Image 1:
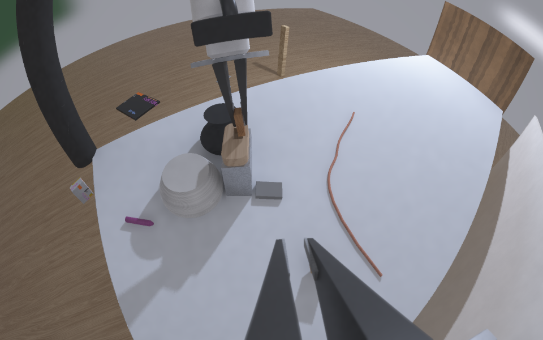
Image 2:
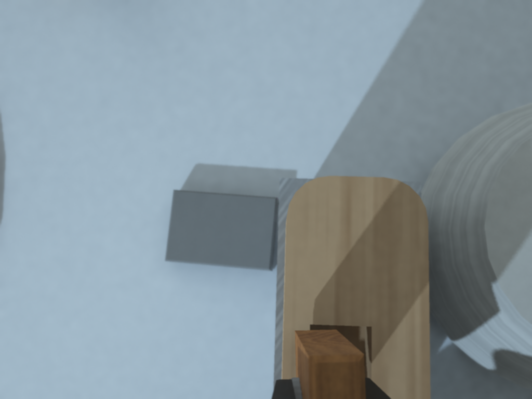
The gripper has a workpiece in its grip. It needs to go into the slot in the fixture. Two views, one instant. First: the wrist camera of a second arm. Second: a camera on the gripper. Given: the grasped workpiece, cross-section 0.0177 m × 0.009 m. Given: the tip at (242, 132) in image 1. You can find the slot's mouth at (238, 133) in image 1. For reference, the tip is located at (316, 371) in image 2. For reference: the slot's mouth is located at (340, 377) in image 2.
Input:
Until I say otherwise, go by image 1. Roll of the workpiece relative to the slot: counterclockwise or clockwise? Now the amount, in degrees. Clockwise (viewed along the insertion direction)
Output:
counterclockwise, 3°
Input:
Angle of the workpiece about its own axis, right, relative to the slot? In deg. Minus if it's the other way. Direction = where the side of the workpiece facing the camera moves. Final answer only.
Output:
3
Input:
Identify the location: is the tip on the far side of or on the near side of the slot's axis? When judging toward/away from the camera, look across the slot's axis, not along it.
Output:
near side
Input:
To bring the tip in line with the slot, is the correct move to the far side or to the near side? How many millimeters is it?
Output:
far side, 2 mm
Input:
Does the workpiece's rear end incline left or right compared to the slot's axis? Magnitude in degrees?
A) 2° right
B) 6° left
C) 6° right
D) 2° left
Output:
D
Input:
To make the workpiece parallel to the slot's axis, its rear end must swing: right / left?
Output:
right
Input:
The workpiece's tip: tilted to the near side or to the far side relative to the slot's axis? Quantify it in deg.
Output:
near side, 3°
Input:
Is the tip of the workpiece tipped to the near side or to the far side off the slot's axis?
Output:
near side
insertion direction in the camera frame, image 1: [0.04, 0.62, 0.78]
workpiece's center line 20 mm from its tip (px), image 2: (327, 392)
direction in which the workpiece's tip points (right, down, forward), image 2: [-0.01, 0.11, 0.99]
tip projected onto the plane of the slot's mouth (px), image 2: (315, 369)
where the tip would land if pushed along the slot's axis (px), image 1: (242, 133)
